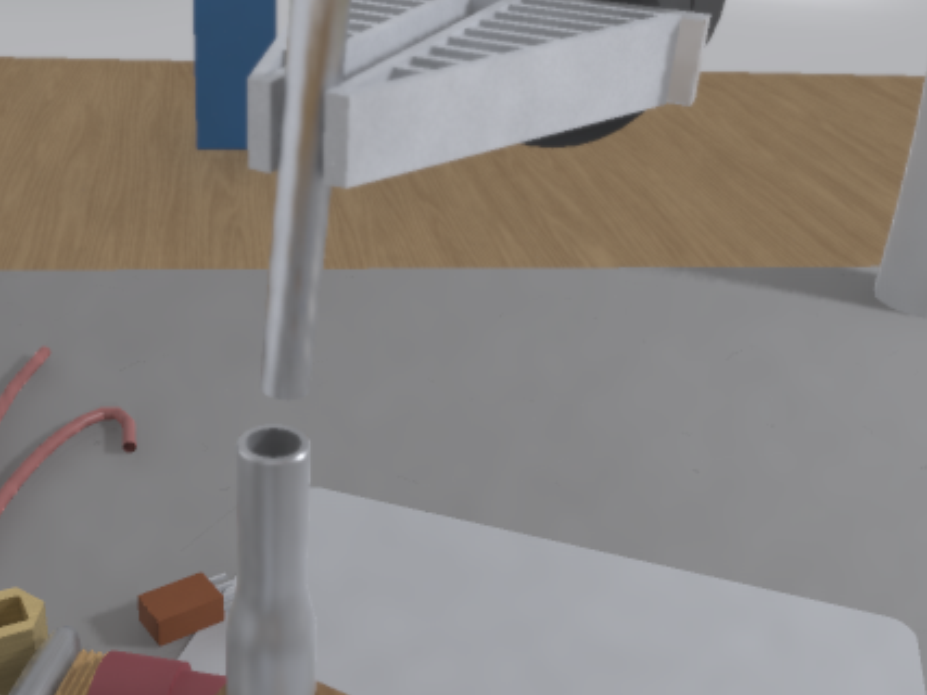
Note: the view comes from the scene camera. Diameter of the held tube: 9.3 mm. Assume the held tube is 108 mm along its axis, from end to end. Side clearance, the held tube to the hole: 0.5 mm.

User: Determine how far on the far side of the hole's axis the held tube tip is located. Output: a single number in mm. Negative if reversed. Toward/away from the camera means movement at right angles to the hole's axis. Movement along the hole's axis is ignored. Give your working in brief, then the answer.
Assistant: Leading end at [284, 386], hole at [273, 442]
Gap along the axis ≈ 9.5 mm
Pushed straight in, it lands at [284, 431]
Its miss has a component of 11.8 px away from the camera
Scale that way ≈ 2.8 px/mm
Offset = 11.8 / 2.8 = 4.2 mm
Final answer: 4.2
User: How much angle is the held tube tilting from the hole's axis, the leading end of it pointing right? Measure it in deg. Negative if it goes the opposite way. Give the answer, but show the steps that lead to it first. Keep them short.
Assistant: Leading end at [284, 386]
50 mm back along its center line: [309, 121]
If it were straight, that would be at [288, 117]
The difference has a component of 20.4 px right
At about 6.19 px/mm, that's 20.4 / 6.19 = 3.3 mm
Its upper end leans asin(3.3 / 50) = 4° that way, so its leading end points left
Final answer: -4
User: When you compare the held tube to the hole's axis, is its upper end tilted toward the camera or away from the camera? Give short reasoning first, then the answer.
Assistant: Leading end at [284, 386]
50 mm back along its center line: [309, 121]
If it were straight, that would be at [288, 117]
The difference has a component of 3.0 px toward the camera
At about 1.71 px/mm, that's 3.0 / 1.71 = 1.8 mm
Its upper end leans asin(1.8 / 50) = 2° that way, so its leading end points away from the camera
Final answer: toward
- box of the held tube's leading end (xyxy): [259, 374, 309, 400]
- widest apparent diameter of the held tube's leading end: 50 px
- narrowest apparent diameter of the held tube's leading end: 26 px
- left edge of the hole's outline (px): [245, 442]
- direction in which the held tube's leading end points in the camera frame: [-0.12, 0.85, 0.51]
